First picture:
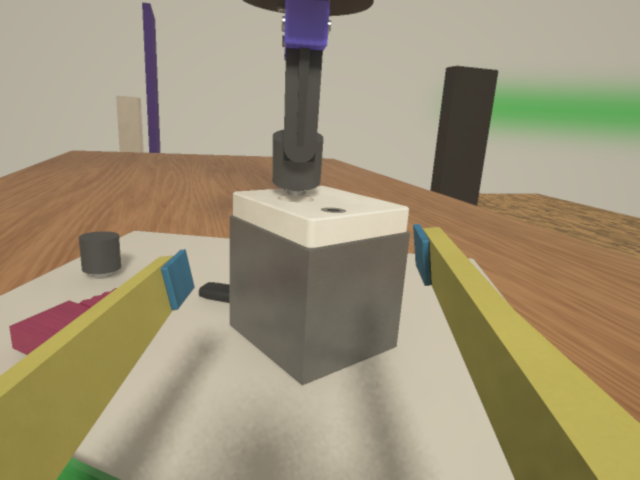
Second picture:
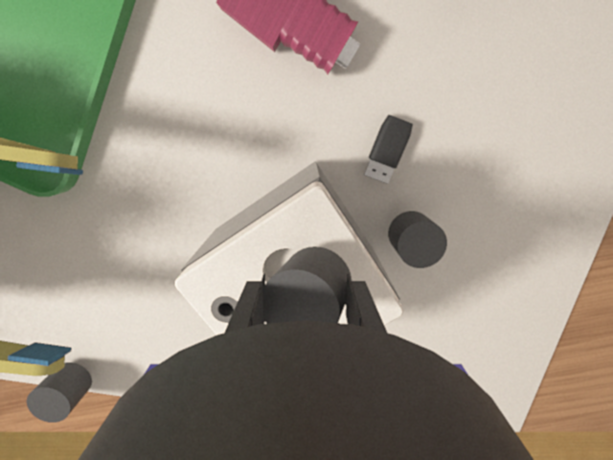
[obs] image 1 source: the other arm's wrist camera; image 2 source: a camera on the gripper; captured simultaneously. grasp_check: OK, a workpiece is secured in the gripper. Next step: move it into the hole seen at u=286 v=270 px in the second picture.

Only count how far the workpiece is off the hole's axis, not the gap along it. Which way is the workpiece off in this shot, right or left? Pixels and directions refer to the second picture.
It's off to the right.
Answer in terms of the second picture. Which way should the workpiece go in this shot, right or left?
It should go left.
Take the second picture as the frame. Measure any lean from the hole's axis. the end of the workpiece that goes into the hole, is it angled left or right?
right
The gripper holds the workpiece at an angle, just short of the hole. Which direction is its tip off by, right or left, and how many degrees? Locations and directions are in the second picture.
Right, 16 degrees
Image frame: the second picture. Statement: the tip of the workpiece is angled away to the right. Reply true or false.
true
